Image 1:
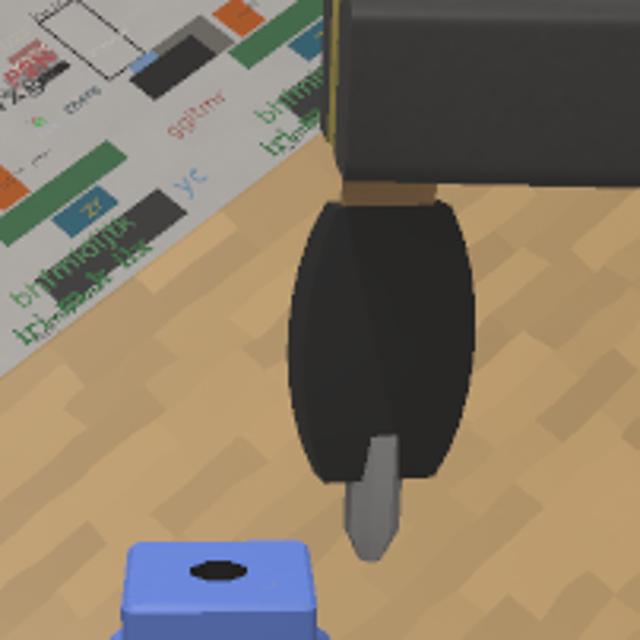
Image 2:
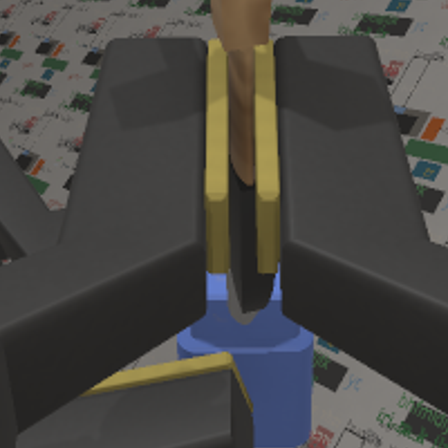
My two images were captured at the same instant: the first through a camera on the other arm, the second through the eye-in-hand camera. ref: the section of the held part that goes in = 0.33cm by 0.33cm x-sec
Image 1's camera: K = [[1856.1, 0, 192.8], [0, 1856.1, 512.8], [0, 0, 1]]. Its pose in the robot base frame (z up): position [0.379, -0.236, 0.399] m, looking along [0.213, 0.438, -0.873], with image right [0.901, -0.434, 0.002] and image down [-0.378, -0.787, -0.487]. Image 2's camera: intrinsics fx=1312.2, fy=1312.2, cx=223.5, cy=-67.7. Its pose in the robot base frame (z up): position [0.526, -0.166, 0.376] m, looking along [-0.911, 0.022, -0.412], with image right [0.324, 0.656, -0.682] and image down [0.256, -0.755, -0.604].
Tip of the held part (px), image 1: (369, 558)
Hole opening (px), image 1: (218, 571)
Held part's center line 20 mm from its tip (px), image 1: (386, 246)
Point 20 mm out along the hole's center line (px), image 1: (215, 261)
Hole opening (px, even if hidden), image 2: (244, 255)
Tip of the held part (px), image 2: (244, 319)
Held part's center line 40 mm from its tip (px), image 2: (240, 18)
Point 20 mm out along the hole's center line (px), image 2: (242, 116)
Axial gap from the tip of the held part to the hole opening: 0.8 mm
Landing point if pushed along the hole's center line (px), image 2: (244, 324)
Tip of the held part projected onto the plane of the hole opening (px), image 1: (369, 569)

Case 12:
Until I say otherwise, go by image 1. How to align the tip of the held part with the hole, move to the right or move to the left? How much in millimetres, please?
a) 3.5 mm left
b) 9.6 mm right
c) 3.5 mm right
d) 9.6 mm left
d

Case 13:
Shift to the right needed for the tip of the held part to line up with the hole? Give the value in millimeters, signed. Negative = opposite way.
-9.6

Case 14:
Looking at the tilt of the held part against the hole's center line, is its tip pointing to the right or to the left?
Left

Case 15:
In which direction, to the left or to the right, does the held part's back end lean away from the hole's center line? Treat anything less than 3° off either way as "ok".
ok
